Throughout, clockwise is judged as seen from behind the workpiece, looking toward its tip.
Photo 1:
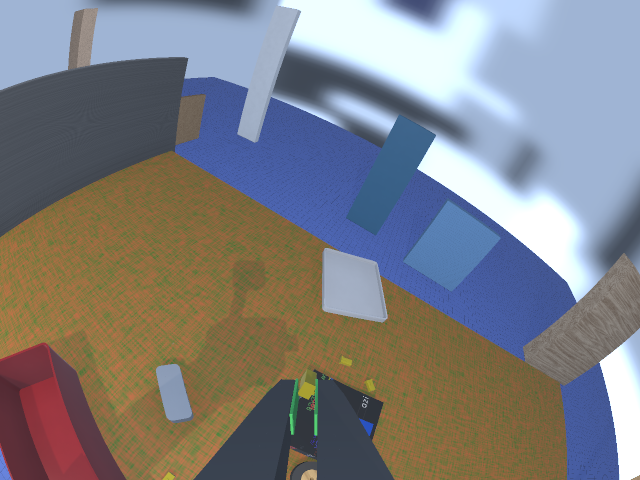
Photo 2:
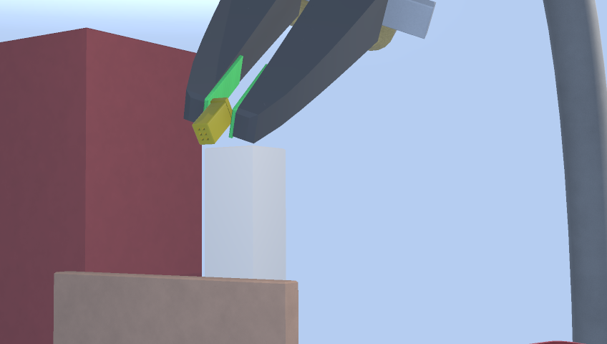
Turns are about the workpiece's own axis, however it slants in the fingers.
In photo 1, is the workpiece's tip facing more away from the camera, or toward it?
away
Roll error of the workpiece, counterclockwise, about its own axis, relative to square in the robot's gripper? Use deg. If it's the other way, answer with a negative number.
-27
